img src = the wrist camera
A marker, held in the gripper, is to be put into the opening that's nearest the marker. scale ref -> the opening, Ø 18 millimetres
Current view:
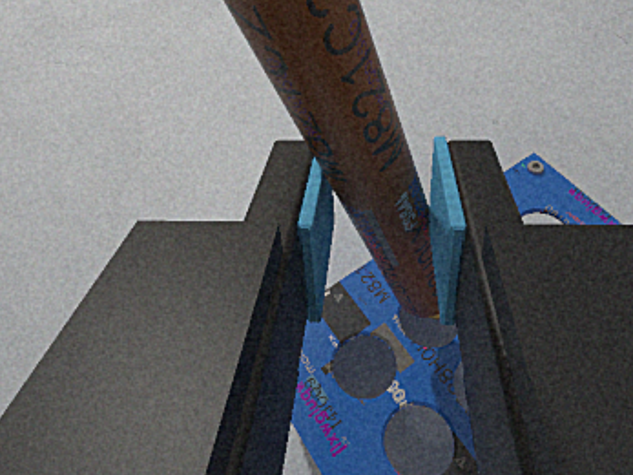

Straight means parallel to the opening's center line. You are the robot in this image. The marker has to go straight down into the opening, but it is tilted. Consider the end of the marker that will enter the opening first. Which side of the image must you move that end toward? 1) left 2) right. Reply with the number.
1
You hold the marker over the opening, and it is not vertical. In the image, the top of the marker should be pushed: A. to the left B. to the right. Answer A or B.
B
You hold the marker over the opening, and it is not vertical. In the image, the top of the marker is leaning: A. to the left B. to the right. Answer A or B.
A
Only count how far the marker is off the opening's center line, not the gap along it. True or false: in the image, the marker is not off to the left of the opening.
True
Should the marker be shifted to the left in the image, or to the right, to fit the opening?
It should be shifted to the left.
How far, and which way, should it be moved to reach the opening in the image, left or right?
2.2 mm left
